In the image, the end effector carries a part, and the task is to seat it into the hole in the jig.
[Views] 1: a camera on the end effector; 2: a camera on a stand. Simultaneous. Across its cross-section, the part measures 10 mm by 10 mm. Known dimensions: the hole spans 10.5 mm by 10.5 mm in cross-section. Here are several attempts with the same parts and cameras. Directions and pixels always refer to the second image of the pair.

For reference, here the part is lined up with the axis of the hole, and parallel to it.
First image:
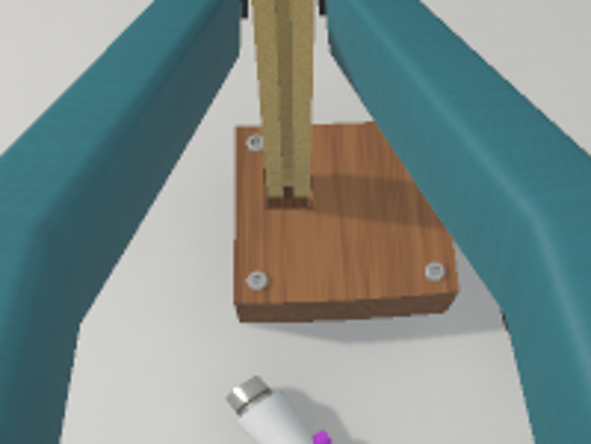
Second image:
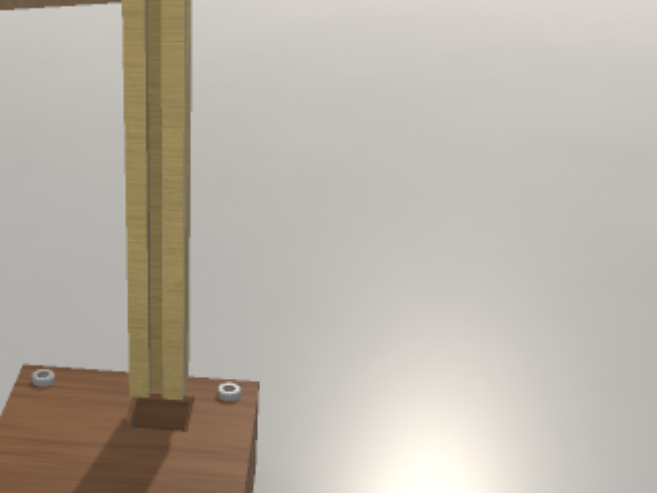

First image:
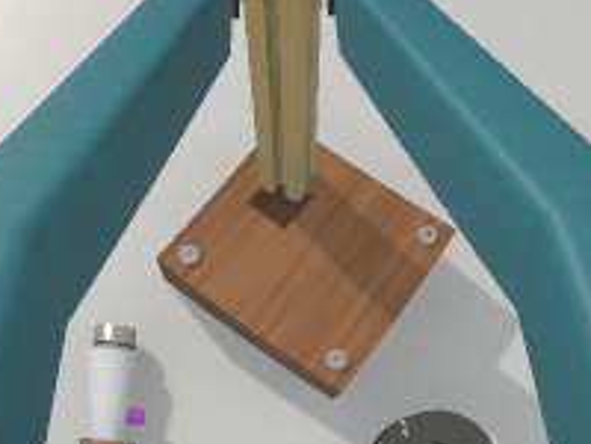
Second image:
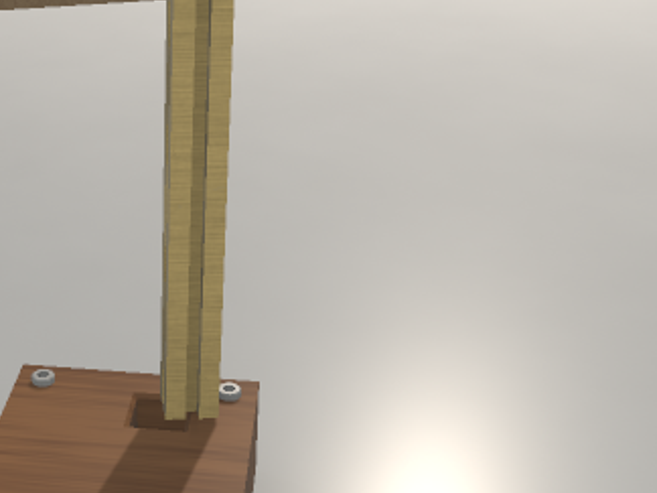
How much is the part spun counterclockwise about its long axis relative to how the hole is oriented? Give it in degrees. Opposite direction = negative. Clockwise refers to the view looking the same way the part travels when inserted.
14

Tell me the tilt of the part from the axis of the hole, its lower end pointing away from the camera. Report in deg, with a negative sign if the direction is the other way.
-4

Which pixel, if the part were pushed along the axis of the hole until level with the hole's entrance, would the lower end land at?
(188, 408)

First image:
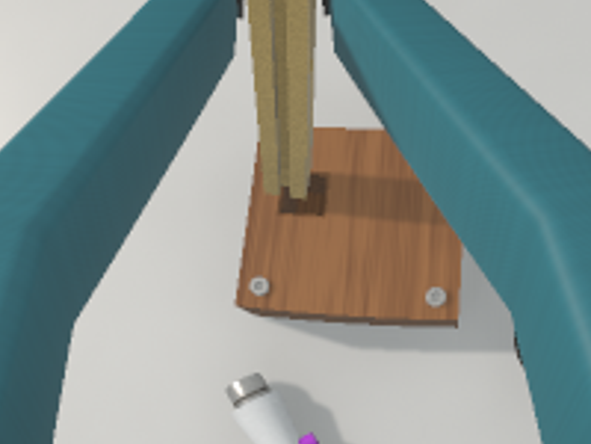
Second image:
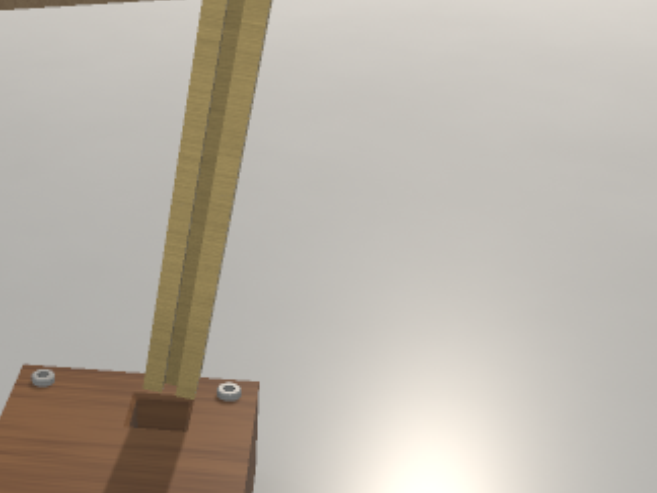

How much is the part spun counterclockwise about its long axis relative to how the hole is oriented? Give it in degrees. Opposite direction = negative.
-2

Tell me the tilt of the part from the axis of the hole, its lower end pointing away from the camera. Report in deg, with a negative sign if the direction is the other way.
10

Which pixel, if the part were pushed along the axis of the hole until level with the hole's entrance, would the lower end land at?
(173, 403)
